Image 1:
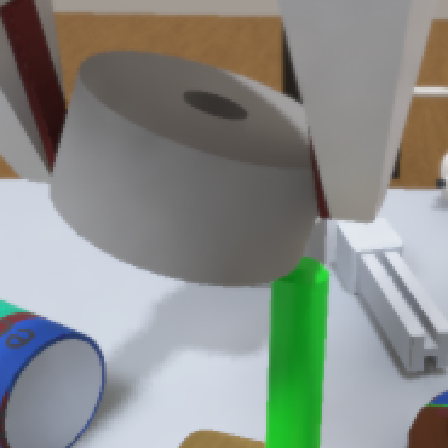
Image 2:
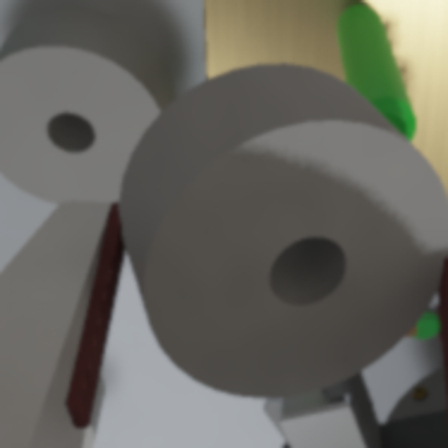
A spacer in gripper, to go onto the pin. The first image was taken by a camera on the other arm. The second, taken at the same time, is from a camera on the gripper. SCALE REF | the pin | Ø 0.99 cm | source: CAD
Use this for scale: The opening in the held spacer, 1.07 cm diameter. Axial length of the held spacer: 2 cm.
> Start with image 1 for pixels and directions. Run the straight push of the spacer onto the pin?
Not yet. Swing the spacer's back end 16° left and 7° away from the camera, pivoting on its leading end. Shift the spacer 20.3 mm right. Then slide it straight on.
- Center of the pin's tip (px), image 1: [301, 262]
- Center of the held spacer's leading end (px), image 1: [180, 215]
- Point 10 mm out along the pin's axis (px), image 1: [303, 206]
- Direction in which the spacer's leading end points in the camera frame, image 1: [-0.34, 0.87, 0.35]
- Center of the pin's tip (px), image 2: [387, 131]
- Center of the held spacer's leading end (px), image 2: [264, 199]
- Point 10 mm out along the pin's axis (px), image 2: [394, 160]
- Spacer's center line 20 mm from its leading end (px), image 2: [308, 271]
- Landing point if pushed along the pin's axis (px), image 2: [265, 175]
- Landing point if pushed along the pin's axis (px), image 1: [180, 260]

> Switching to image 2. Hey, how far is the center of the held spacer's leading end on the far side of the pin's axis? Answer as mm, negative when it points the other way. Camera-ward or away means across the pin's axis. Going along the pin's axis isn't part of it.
+5.3

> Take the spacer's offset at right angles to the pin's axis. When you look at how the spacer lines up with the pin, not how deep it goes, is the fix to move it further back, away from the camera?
No
